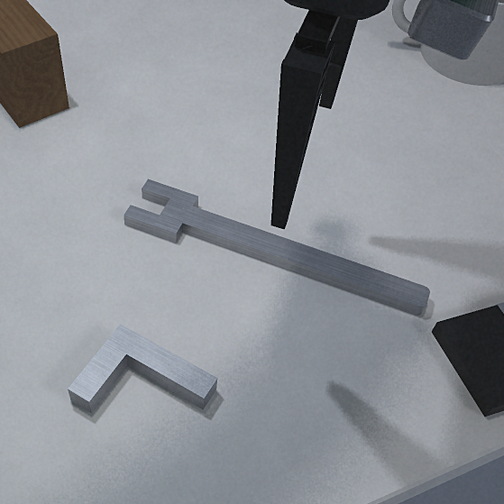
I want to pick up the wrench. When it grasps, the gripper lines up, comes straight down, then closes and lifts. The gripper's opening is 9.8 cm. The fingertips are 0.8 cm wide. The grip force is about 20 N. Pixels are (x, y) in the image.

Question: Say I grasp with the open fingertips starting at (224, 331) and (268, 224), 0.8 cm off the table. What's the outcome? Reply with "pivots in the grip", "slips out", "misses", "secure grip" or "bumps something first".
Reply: secure grip
